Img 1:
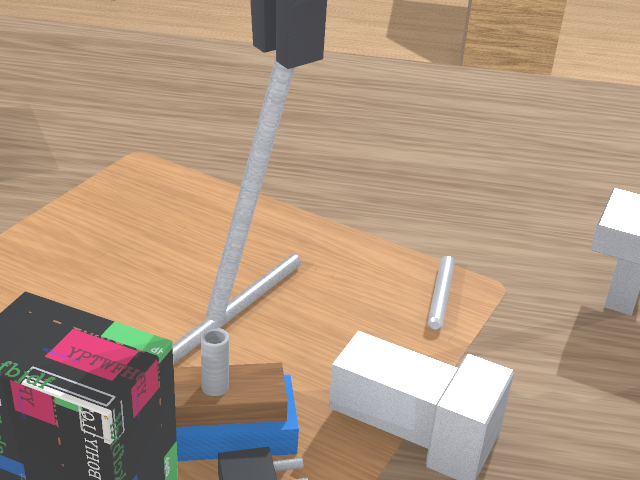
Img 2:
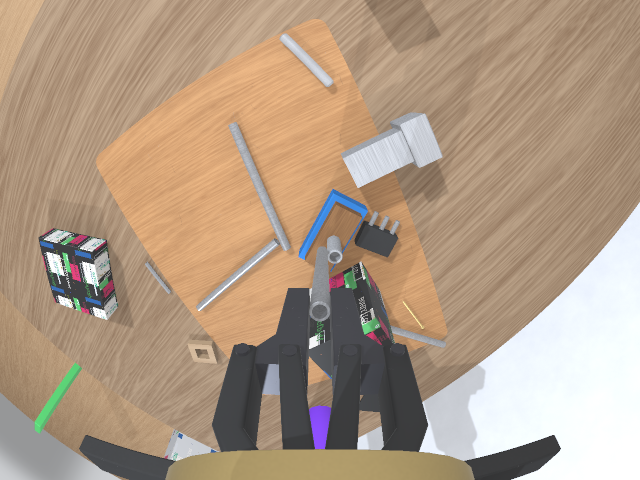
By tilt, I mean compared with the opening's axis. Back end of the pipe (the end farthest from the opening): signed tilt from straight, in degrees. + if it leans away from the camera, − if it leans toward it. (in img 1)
9°

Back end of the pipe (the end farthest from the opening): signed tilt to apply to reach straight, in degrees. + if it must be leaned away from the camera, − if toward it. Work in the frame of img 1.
-9°

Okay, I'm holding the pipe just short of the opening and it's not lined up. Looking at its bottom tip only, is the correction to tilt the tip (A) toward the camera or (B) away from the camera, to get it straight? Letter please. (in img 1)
B

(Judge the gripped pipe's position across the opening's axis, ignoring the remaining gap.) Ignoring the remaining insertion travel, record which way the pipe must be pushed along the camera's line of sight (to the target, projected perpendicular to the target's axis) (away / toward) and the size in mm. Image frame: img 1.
Toward, 12.3 mm

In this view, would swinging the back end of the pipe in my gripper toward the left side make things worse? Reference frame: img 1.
No

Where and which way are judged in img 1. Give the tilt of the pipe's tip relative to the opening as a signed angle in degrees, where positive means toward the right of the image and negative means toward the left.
-14°
